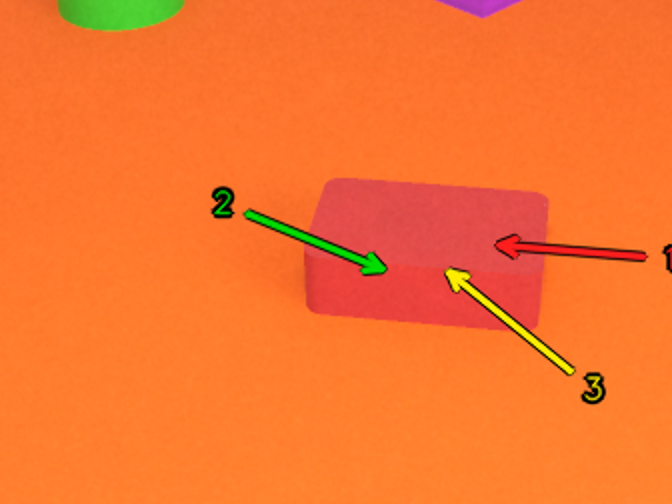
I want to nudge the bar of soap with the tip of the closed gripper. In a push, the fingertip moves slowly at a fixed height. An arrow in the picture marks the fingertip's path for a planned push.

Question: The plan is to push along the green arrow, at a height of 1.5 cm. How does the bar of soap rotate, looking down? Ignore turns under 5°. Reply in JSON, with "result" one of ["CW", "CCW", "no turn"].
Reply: {"result": "CCW"}

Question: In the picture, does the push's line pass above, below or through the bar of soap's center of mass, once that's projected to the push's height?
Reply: Below it

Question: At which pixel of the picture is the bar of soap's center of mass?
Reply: (428, 251)

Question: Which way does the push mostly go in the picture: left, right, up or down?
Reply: right

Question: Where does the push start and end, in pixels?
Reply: From (248, 213) to (382, 269)
